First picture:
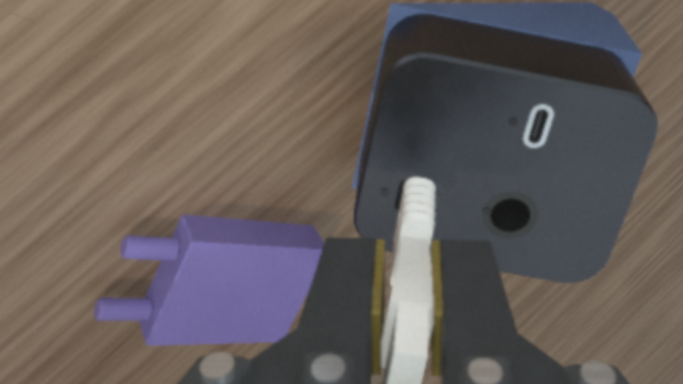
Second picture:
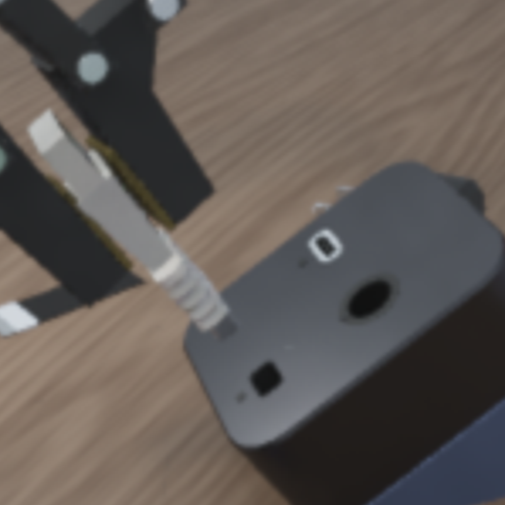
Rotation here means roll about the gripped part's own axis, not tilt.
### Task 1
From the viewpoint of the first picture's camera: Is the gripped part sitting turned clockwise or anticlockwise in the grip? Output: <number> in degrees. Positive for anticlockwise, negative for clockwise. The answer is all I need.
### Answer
-9
